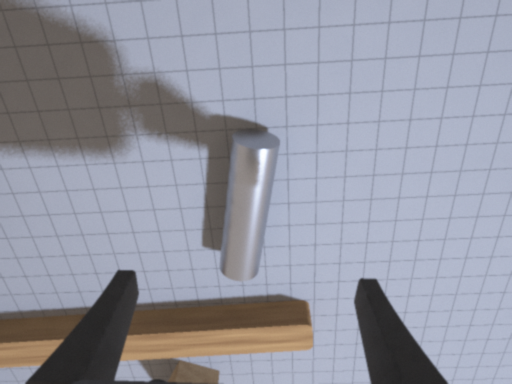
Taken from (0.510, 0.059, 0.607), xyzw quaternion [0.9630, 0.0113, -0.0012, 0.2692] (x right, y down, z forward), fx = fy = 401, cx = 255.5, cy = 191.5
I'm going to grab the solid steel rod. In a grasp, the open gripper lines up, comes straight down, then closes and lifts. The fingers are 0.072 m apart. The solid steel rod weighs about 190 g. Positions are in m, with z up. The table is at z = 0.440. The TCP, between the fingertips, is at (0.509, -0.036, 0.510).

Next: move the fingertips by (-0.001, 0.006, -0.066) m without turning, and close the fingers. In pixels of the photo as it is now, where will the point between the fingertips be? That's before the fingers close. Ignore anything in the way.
(249, 173)

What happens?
It's held firmly, and lifts cleanly.

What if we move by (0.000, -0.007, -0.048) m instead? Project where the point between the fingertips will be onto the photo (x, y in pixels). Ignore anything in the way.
(250, 220)

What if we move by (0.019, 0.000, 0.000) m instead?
(305, 287)

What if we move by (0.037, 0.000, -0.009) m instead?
(353, 269)

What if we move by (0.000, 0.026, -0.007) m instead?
(248, 207)

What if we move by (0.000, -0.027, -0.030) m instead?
(248, 282)

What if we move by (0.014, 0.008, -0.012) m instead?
(289, 245)

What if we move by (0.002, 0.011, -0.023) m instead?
(255, 219)
